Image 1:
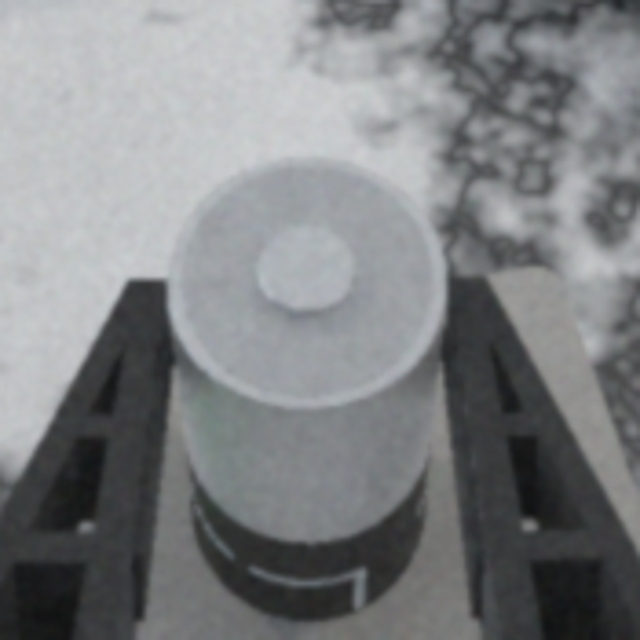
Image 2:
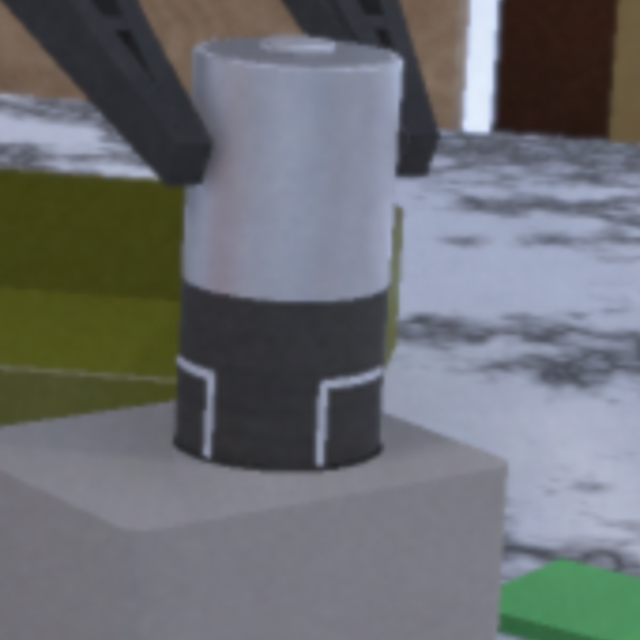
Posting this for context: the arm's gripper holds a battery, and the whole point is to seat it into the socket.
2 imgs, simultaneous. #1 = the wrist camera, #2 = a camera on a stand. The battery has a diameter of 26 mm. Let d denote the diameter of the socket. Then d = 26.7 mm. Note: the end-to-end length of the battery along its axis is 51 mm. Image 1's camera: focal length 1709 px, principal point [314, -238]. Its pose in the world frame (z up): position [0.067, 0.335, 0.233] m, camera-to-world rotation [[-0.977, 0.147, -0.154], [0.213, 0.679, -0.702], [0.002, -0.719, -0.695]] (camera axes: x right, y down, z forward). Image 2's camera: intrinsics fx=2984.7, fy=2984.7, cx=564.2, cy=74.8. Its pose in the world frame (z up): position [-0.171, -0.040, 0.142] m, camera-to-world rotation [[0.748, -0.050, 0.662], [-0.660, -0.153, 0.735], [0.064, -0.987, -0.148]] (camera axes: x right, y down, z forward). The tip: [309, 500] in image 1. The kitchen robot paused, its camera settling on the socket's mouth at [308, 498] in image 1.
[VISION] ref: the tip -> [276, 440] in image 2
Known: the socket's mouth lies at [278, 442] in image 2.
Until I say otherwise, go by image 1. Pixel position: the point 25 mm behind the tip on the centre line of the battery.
[308, 398]
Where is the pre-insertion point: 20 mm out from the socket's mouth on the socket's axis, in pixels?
[308, 418]
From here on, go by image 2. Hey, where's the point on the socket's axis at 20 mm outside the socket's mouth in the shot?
[286, 288]
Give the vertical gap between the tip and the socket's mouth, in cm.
0.0
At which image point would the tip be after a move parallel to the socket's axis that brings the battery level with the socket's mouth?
[276, 442]
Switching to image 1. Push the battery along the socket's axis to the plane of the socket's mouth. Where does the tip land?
[309, 500]
